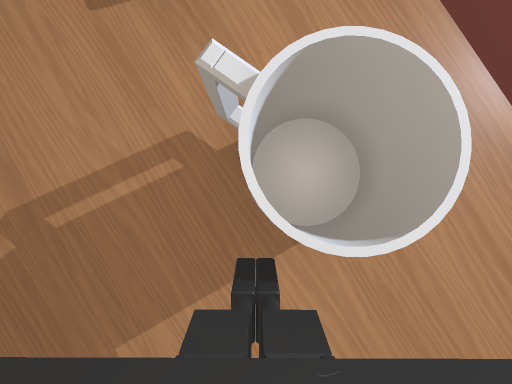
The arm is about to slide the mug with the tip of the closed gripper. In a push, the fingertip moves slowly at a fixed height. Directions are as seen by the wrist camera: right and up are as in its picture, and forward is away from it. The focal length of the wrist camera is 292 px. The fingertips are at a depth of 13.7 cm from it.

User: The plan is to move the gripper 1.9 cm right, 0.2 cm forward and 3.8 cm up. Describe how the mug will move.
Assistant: It slides along with almost no turn.

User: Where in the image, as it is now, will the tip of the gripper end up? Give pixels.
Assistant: (295, 198)

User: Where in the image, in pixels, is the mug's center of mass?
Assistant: (309, 156)

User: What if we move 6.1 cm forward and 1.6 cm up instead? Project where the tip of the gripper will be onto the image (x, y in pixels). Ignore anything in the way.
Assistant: (255, 227)

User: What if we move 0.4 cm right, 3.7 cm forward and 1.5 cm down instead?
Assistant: (261, 284)

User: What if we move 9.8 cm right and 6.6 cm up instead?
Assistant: (462, 139)

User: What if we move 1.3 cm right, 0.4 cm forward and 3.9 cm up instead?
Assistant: (282, 195)

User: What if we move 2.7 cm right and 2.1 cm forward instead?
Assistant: (305, 267)

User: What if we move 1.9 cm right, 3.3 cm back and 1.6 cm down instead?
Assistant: (308, 351)
